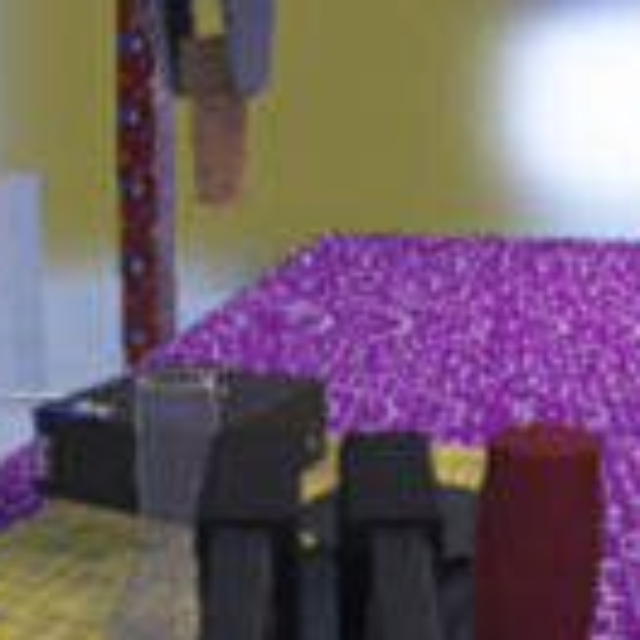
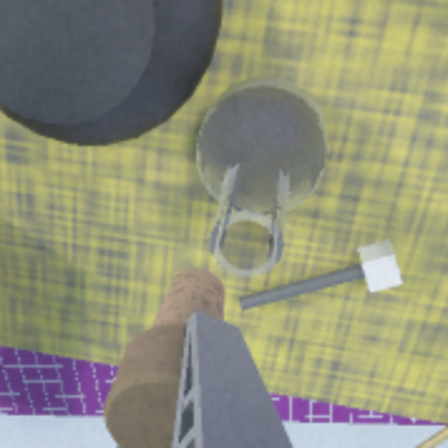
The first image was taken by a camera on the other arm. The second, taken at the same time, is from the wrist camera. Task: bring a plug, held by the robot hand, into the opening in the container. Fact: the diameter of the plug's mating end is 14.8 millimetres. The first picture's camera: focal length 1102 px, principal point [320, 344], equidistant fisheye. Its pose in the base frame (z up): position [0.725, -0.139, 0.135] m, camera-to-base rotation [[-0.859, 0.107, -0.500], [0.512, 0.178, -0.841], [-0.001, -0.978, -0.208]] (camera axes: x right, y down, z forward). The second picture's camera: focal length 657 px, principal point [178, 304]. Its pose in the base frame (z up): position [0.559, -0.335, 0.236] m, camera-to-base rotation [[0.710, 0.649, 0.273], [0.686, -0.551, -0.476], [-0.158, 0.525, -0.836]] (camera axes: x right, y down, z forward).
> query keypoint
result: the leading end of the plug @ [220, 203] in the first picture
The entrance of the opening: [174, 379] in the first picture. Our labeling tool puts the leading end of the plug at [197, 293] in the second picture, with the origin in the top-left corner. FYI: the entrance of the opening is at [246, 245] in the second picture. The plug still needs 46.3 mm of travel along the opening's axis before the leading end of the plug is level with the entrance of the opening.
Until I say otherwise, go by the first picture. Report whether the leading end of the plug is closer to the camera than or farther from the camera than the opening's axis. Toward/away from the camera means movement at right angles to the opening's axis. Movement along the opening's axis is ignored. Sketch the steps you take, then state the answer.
The first picture: tip at [220, 203], opening at [174, 379]
The second picture: tip at [197, 293], opening at [246, 245]
Let g be the gap along the axis, d the offset away from the first picture's camera, and s the offset to the right in the first picture
s ≈ 13.0 mm
In the first picture it looks 45.7 mm out along the axis: 0.97 g + 0.24 d - 0.01 s = 45.7
In the second picture it looks -9.0 mm across the axis (right is positive): -0.89 d - 0.45 s = -9.0
Solving: g = 46.4 mm, d = 3.5 mm
=> Farther
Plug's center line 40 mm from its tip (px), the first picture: [218, 50]
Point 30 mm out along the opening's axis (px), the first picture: [171, 267]
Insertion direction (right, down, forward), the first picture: [0.00, 0.98, 0.21]
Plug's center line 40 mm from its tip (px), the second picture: [166, 412]
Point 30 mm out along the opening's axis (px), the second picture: [237, 299]
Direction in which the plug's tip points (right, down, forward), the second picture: [0.16, -0.53, 0.84]
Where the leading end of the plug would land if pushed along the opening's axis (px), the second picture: [219, 208]
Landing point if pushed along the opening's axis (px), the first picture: [223, 374]

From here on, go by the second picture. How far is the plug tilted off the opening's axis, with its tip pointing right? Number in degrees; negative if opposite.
0

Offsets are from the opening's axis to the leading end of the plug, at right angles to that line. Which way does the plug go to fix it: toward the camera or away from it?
Away from the camera, 9.6 mm.
